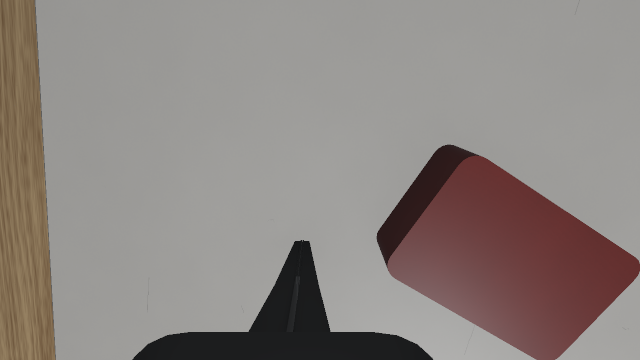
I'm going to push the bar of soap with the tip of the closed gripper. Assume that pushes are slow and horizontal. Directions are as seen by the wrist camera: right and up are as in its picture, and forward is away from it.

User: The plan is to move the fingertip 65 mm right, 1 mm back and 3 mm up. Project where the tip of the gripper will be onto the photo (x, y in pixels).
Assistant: (436, 247)

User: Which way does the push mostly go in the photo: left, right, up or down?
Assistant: right

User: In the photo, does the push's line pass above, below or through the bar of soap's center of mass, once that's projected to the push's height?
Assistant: Through it

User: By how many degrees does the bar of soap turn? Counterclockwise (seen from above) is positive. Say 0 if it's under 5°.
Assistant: 0

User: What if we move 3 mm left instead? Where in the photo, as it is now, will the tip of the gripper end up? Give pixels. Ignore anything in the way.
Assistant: (296, 253)

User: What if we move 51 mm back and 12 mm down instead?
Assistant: (294, 323)
